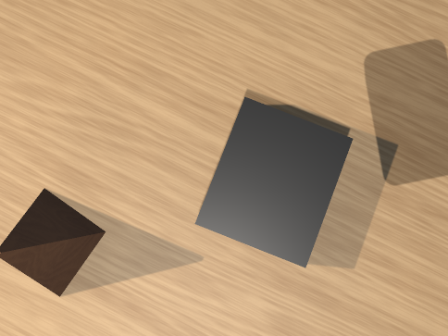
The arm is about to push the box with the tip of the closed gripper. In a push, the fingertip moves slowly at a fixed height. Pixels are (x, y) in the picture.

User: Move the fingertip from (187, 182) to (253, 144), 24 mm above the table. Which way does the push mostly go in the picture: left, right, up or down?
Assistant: right

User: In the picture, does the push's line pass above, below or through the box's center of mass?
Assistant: Above it

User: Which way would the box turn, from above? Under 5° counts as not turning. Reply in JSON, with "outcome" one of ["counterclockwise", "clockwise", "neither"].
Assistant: {"outcome": "clockwise"}
